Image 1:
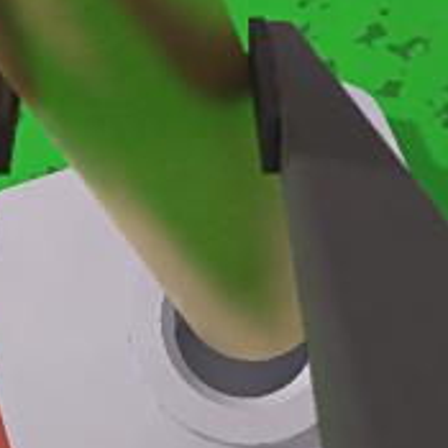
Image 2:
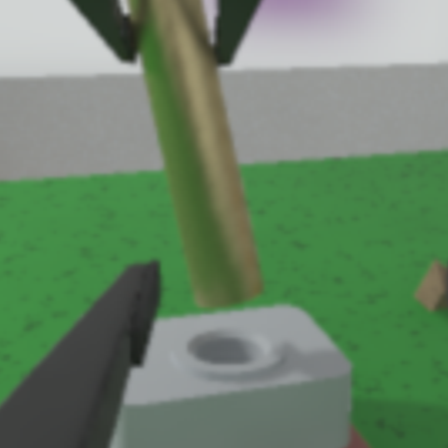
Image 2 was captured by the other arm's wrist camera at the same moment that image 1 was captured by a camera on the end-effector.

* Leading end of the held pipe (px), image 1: (253, 282)
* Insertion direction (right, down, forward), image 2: [-0.03, 0.97, 0.24]
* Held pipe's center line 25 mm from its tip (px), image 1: (222, 227)
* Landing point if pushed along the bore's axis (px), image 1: (245, 314)

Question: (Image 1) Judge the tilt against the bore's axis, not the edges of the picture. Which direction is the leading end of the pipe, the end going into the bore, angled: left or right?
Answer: right

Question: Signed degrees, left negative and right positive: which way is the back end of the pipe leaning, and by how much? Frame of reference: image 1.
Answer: -12°
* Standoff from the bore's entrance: 16.8 mm
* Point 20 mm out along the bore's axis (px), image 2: (229, 284)
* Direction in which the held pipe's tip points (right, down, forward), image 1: [0.21, 0.52, 0.83]
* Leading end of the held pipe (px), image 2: (229, 293)
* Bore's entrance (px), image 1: (245, 320)
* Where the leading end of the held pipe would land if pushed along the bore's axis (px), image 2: (229, 345)

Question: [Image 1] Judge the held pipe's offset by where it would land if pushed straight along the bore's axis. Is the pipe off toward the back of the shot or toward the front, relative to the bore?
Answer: Toward the back

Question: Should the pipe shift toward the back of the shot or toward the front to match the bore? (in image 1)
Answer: Toward the front
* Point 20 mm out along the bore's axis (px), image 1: (254, 282)
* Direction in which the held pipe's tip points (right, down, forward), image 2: [0.19, 0.95, 0.24]
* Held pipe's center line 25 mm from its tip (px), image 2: (212, 214)

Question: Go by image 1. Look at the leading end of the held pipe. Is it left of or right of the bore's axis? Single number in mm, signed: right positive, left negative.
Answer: -0.2
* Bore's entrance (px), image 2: (229, 346)

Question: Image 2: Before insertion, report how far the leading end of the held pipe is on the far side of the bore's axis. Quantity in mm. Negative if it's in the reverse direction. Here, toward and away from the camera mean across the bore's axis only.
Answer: 0.9
